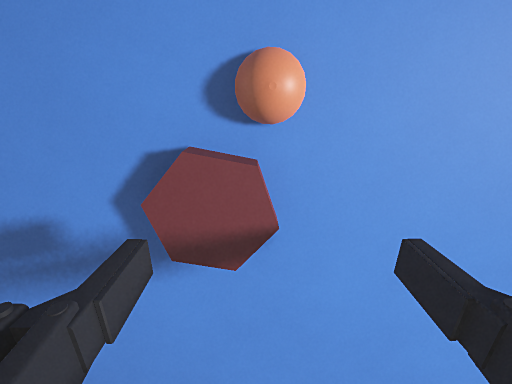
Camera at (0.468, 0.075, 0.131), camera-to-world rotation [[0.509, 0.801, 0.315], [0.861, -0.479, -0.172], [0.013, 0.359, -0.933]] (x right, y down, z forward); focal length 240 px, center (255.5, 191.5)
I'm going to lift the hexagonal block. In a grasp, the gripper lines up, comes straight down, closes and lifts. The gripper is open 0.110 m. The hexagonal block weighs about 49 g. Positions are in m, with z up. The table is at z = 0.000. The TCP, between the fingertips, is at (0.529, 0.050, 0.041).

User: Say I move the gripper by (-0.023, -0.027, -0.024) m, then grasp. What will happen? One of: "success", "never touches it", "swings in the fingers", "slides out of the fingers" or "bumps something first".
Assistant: never touches it
